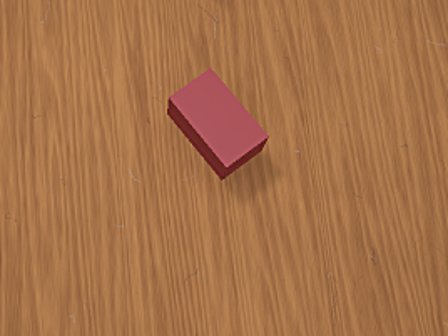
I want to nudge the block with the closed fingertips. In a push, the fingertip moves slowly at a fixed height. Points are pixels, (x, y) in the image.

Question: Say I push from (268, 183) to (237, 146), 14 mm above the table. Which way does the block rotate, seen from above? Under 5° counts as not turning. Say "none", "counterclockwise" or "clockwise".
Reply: none
